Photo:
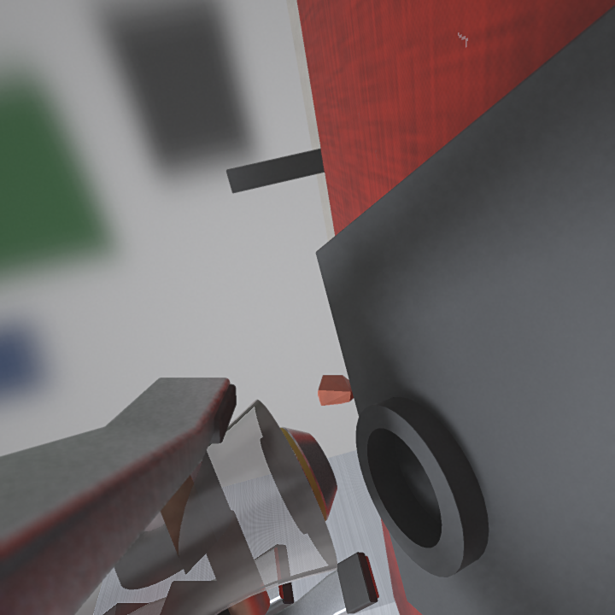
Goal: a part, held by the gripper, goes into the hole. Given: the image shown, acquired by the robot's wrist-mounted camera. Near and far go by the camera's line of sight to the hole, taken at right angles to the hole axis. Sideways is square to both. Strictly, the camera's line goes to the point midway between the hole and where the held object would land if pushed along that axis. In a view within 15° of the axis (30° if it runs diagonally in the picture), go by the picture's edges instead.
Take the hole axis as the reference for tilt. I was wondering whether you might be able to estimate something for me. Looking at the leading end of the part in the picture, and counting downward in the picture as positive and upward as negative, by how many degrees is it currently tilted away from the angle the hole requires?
-7.2°
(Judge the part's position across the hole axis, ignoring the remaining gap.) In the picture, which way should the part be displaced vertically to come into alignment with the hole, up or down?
Down
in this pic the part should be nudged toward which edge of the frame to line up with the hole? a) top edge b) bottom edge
b
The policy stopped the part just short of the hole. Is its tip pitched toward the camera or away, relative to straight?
Its tip is pitched toward the camera.
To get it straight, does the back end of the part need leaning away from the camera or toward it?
Toward the camera
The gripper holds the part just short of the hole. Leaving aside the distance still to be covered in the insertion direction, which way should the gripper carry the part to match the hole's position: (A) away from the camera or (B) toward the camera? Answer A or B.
B
